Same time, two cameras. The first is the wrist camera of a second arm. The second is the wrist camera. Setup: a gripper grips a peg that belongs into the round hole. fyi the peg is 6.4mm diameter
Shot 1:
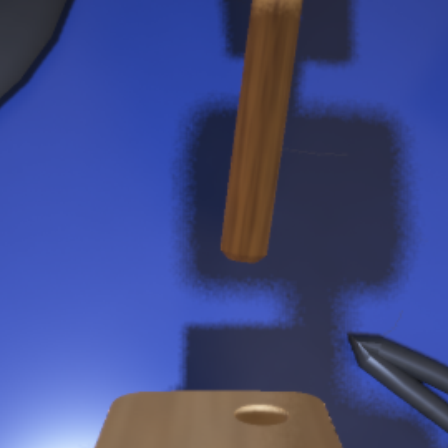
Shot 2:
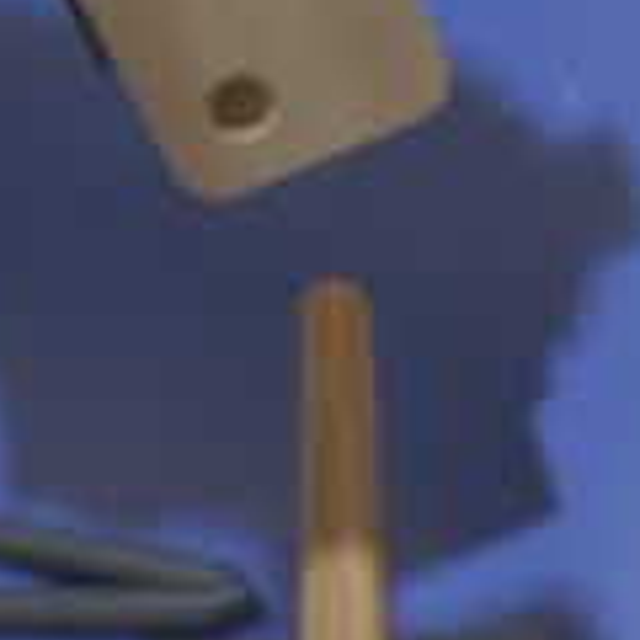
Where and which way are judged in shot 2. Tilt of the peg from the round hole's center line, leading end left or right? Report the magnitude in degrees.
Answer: 7° right

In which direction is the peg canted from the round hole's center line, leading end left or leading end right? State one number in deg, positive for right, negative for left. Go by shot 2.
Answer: +7

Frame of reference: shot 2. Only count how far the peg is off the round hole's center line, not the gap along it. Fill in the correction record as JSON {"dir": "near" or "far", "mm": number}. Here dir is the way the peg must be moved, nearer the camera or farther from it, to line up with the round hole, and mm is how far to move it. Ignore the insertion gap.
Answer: {"dir": "near", "mm": 11.6}

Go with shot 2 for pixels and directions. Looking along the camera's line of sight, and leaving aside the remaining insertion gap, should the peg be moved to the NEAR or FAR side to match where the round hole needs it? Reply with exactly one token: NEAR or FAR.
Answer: NEAR
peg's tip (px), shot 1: (242, 259)
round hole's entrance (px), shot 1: (261, 414)
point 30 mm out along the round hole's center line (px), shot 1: (267, 179)
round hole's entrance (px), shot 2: (240, 107)
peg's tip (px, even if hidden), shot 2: (334, 300)
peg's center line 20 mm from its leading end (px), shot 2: (339, 443)
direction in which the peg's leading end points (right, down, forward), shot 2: [0.14, -0.59, 0.80]
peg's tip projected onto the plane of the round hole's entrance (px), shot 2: (308, 193)
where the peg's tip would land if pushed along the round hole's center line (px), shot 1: (240, 383)

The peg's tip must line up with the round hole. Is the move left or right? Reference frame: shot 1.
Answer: right

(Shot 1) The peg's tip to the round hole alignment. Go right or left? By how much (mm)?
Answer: 3.0 mm right
